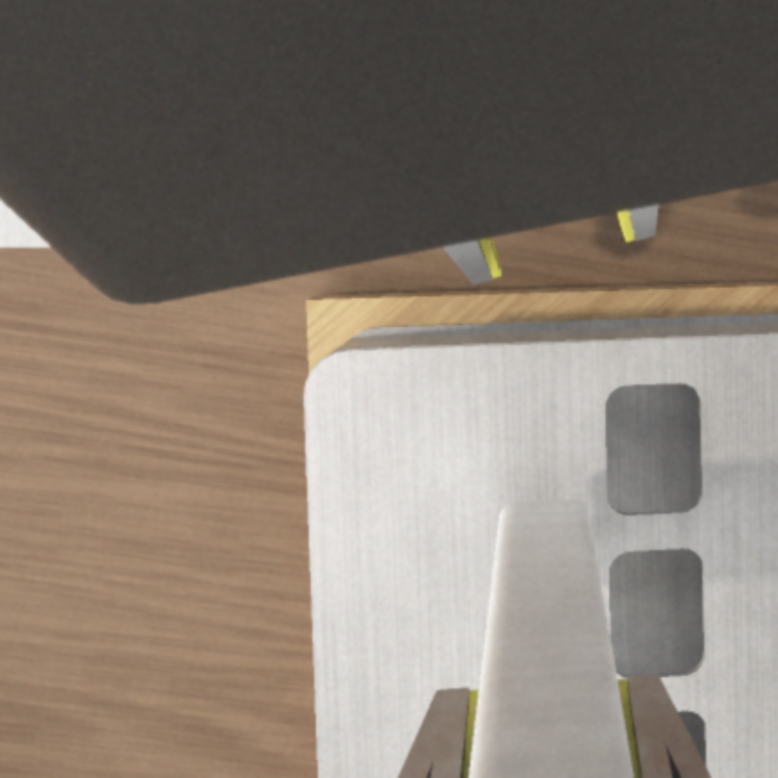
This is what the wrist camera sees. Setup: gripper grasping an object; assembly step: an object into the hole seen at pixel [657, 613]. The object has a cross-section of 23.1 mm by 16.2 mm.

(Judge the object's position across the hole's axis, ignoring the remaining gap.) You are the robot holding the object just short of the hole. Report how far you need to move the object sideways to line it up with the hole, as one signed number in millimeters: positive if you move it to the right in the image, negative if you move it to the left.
+19.2 mm

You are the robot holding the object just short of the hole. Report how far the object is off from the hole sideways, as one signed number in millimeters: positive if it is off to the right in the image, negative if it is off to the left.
-19.2 mm

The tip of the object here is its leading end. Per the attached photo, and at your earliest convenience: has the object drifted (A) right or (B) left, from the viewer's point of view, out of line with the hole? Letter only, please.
B

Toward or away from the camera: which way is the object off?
Toward the camera

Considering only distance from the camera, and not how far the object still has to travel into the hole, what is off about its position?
It is too close to the camera
